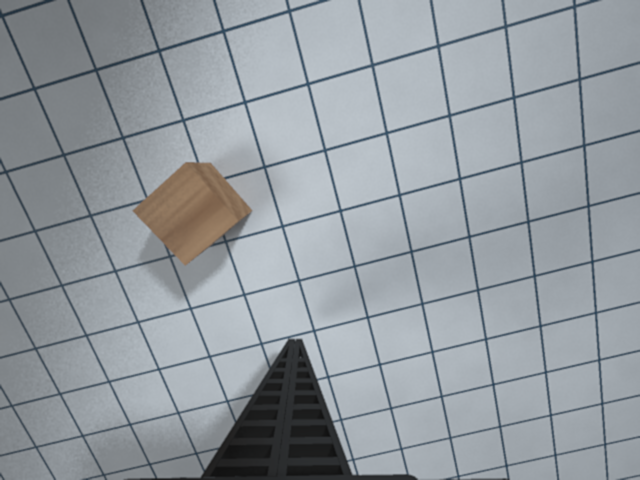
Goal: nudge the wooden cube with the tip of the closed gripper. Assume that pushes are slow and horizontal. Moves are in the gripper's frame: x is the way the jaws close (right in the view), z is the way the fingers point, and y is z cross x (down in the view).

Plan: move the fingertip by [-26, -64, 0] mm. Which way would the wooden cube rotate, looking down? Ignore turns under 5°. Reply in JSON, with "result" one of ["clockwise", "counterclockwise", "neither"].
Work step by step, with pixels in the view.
The push goes from [295, 343] to [220, 191].
In the view, it goes mostly up.
The center of mass is at [198, 210]. Projected to the push's height, it's at [194, 212].
The push's line passes right of the center of mass.
Pushing up, right of the center of mass, turns it counterclockwise.
Answer: {"result": "counterclockwise"}

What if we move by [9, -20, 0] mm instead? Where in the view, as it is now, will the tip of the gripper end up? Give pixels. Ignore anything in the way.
[316, 299]
